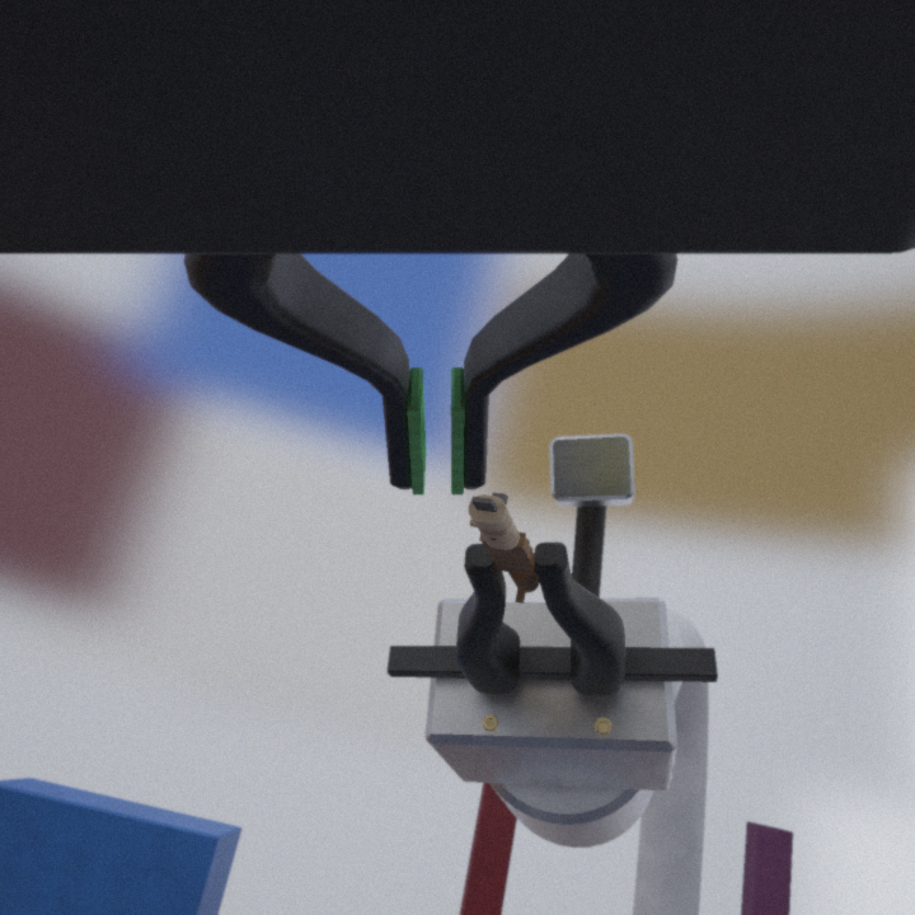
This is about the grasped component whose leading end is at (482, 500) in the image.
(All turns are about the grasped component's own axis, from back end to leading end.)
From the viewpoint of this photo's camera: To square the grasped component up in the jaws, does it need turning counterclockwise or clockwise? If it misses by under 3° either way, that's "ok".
Counterclockwise
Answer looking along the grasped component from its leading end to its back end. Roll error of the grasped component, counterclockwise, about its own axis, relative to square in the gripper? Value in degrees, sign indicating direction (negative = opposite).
-10
